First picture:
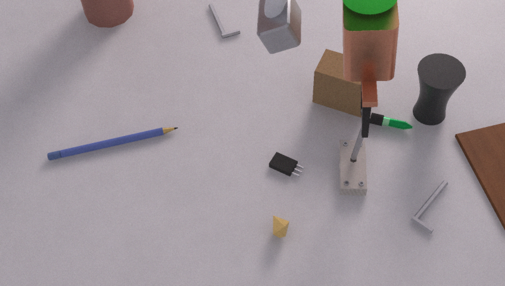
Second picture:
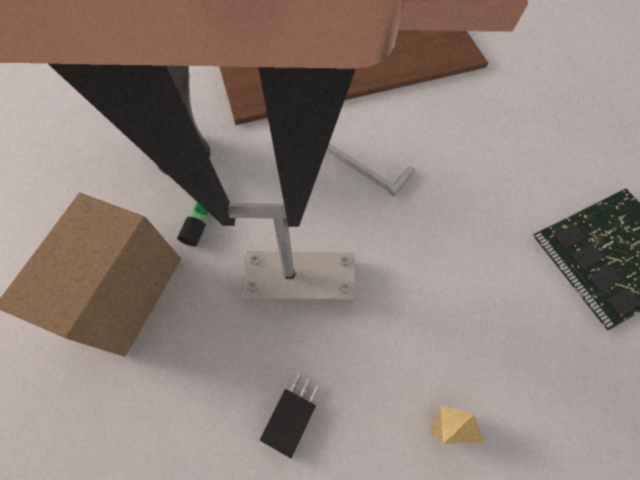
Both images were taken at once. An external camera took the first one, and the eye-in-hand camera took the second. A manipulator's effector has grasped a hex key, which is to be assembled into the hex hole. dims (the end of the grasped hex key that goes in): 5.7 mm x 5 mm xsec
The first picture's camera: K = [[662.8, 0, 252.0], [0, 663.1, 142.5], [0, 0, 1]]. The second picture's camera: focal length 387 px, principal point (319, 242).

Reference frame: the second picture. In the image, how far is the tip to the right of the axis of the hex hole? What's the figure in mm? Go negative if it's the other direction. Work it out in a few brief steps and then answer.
Tip at (288, 272), hex hole at (289, 273)
Gap along the axis ≈ 2.0 mm
Pushed straight in, it lands at (288, 273)
Its miss has a component of 1.3 px to the left
Scale that way ≈ 1.98 px/mm
Offset = 1.3 / 1.98 = 0.7 mm
=> -0.7

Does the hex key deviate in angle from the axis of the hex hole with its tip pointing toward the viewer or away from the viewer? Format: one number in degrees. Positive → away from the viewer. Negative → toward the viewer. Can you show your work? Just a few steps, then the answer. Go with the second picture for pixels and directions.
If it were straight, the hex key would be seen about 20° from end-on
It's seen about 26° from end-on
Its tail end leans 26 - 20 = 6° away from the viewer, so its tip points toward the viewer
=> -6

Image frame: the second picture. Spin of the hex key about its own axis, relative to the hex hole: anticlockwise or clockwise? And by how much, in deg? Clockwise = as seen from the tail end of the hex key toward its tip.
0°
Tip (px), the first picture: (353, 157)
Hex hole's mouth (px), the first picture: (353, 159)
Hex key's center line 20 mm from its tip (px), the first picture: (357, 146)
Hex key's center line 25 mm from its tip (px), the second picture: (284, 248)
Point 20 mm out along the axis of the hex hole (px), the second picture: (287, 258)
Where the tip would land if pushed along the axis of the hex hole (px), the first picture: (353, 159)
